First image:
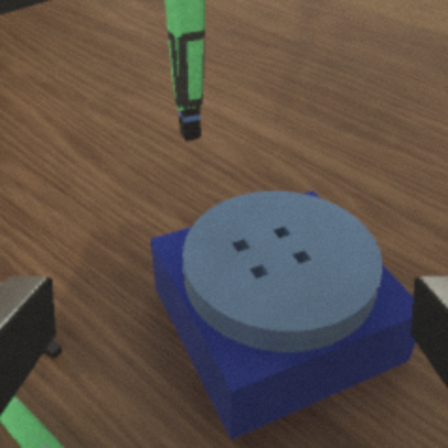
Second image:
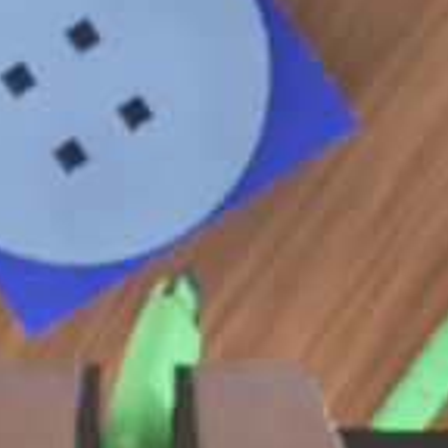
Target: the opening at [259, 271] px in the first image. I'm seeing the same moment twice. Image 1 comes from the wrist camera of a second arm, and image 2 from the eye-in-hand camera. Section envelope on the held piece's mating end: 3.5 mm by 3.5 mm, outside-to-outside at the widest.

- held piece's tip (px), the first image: (190, 136)
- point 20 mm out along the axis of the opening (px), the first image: (262, 214)
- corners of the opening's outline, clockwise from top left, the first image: (249, 268), (262, 264), (269, 274), (256, 278)
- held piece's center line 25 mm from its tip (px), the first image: (185, 19)
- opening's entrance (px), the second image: (135, 113)
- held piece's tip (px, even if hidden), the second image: (182, 283)
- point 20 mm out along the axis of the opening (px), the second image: (124, 128)
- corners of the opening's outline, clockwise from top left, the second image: (115, 109), (139, 93), (154, 116), (131, 132)
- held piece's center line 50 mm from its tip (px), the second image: (153, 395)
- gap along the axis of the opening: 46.7 mm
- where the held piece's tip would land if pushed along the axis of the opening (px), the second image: (197, 219)
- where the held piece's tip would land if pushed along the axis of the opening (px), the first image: (196, 288)
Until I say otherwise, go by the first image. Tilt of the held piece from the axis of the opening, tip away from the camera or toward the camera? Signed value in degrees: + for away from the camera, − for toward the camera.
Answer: 0
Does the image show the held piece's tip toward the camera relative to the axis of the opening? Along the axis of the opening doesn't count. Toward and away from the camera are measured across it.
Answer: yes
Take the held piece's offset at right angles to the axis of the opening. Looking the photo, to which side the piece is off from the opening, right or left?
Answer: Left
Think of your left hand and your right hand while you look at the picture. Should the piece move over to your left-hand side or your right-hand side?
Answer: It should move over to the right-hand side.
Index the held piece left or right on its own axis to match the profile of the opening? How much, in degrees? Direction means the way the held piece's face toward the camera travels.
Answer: Hard to tell from this view: probably between 18° left and 12° right. A closer look or another angle would help.
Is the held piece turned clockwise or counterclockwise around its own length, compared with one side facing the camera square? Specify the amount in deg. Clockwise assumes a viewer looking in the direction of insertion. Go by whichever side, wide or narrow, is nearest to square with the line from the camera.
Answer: Hard to tell from this view: probably between 4° clockwise and 43° counterclockwise. I'd look again from closer, or from another side.
